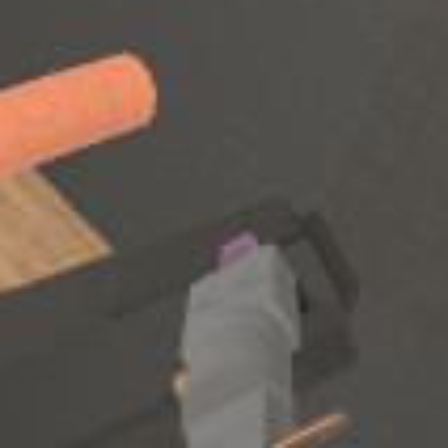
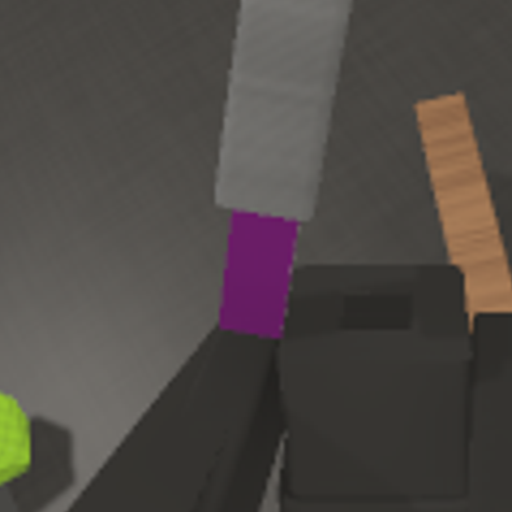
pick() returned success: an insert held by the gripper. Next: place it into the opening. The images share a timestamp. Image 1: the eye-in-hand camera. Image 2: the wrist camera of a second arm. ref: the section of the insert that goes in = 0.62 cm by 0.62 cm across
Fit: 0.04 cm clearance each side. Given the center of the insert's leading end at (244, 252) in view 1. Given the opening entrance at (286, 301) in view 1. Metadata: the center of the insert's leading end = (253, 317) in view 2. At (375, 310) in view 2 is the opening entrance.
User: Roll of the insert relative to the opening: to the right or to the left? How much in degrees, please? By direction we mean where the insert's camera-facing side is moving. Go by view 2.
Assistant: Can't tell exactly from this view: somewhere between 22° left and 10° right. A closer look or another angle would help.
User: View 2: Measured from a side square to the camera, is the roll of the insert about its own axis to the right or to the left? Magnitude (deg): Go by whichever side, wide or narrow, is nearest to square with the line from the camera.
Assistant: Can't tell exactly from this view: somewhere between 16° left and 15° right. A closer look or another angle would help.
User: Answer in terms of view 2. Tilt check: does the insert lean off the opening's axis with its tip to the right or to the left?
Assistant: Left
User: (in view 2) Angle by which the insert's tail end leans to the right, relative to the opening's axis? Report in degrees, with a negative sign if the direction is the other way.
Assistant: +11
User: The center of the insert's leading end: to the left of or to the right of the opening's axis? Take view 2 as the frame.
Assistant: Left
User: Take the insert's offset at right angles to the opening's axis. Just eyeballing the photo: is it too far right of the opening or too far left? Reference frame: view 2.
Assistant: It's too far left.
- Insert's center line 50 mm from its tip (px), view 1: (239, 373)
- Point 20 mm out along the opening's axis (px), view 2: (370, 124)
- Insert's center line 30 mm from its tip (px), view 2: (296, 26)
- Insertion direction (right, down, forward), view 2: [-0.02, 0.91, 0.41]
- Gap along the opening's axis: 1 mm
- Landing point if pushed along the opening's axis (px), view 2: (253, 323)
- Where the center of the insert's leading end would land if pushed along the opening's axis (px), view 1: (244, 251)
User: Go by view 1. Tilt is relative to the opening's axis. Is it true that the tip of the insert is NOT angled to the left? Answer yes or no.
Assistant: no
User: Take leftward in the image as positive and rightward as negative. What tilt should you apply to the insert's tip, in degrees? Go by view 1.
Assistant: -6°
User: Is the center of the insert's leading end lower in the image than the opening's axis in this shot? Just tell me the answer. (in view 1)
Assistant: No
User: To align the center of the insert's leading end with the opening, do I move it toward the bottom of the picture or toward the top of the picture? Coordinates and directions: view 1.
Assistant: Down
